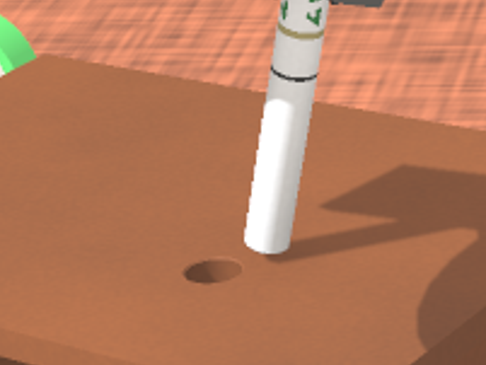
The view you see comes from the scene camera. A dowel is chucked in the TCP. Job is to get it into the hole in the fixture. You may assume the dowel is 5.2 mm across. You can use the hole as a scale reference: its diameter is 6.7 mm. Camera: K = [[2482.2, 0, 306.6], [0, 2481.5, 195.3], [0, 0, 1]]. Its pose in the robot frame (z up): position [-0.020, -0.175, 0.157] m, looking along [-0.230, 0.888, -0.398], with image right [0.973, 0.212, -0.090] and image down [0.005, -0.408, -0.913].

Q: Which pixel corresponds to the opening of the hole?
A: [213, 270]
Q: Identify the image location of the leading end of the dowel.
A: [266, 243]
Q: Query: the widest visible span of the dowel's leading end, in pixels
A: 45 px
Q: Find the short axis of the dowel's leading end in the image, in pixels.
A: 23 px
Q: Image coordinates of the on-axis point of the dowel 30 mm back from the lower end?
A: [303, 14]
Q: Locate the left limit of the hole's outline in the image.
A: [184, 273]
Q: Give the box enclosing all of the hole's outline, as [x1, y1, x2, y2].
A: [184, 257, 242, 282]
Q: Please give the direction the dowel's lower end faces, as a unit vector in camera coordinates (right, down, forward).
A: [-0.14, 0.85, 0.51]
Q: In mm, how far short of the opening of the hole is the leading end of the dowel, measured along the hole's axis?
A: 2 mm
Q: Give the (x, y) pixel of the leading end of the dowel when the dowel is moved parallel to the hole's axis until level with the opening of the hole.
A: [268, 256]
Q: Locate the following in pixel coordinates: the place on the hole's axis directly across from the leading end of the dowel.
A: [211, 256]
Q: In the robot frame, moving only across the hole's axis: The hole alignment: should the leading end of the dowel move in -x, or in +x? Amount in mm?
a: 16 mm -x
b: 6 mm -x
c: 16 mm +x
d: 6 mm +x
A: b
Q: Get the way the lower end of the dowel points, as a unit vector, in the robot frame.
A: [-0.25, 0.07, -0.97]
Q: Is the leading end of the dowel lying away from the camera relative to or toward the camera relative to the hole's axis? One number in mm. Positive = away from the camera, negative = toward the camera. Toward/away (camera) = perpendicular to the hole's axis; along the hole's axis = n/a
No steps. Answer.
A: 2
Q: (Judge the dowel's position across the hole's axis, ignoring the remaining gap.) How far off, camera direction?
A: 2 mm too far from the camera.
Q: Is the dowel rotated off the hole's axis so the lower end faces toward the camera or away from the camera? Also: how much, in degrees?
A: Away, 8°
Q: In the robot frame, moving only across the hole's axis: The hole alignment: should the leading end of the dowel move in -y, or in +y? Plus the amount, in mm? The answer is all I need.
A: -y, 4 mm
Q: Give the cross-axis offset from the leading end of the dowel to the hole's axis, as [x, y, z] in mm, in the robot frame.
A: [-5.7, -3.7, 0.0]
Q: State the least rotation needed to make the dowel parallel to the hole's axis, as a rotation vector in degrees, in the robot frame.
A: [-4, -15, 0]
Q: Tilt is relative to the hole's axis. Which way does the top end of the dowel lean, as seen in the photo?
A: Right
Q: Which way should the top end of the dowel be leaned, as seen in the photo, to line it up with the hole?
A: Left
